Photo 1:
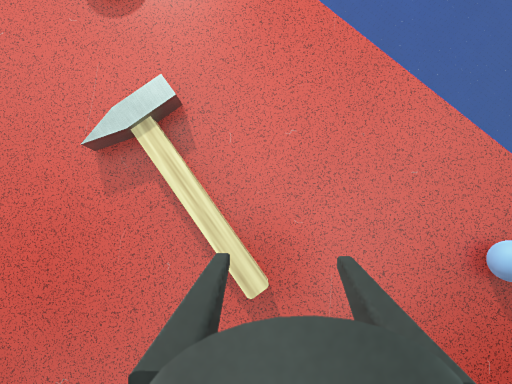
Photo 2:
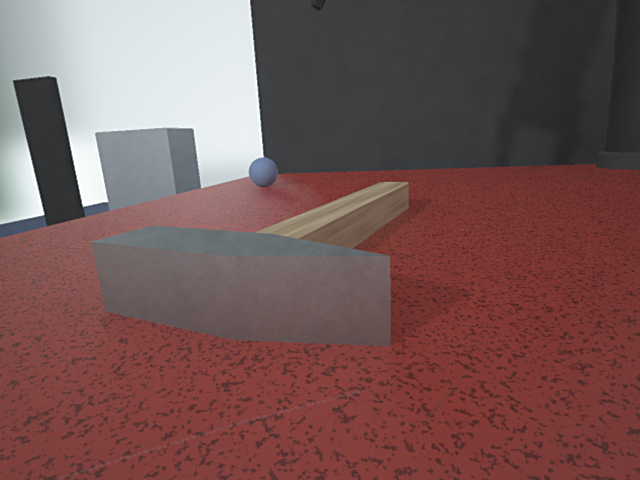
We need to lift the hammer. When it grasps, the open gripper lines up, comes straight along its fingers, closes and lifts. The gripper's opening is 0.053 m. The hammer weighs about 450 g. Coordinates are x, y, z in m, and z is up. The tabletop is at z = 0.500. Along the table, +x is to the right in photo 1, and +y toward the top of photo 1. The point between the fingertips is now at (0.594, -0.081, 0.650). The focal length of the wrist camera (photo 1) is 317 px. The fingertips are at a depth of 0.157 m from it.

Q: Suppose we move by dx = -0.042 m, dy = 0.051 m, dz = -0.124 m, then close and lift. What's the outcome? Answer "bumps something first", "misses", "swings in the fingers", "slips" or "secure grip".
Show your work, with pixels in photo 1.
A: Open fingertips: (198, 190) and (256, 191)
Their height above the table: 0.026 m
Way in: clear.
Between the pads: nothing. They close 0.006 m short of it.
Answer: misses
